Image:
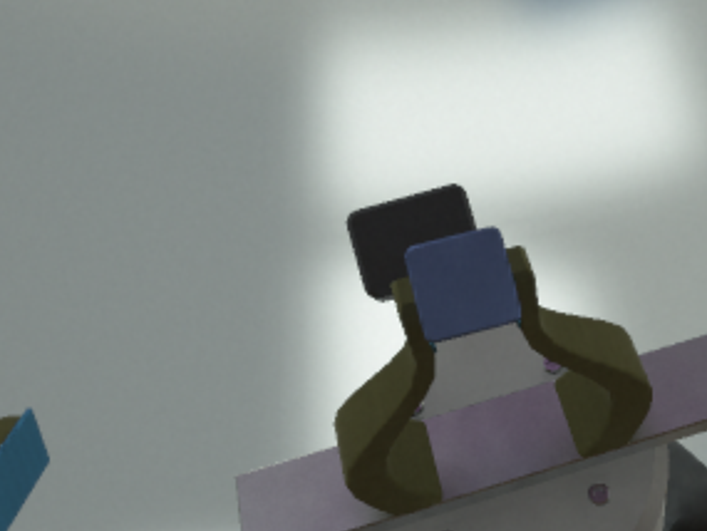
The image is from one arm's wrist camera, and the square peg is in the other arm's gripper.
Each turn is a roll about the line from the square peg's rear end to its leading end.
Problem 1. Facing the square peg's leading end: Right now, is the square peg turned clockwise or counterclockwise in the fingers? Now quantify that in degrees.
Clockwise, 2 degrees
